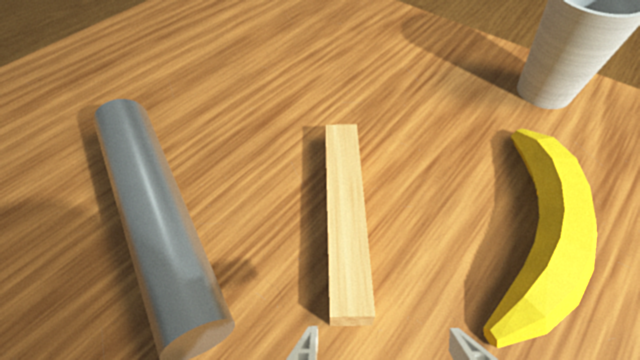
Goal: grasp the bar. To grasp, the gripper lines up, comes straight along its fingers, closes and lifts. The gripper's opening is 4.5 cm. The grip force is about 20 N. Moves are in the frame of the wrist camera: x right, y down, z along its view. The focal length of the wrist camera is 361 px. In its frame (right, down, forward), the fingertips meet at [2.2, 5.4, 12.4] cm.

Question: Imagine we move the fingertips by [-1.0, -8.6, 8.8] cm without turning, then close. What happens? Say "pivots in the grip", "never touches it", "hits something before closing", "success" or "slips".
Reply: never touches it

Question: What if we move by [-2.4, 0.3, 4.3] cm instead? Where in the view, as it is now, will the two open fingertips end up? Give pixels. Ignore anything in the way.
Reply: [266, 303] and [364, 304]

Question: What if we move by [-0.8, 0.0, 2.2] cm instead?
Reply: [297, 314] and [409, 315]

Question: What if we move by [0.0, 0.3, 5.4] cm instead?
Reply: [318, 296] and [409, 297]

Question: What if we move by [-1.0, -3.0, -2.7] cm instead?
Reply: [281, 270] and [449, 272]

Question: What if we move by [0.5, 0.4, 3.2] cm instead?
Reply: [328, 314] and [433, 315]

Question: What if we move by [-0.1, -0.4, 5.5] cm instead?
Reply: [316, 282] and [408, 282]

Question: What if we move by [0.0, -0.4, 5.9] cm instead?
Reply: [318, 279] and [407, 280]
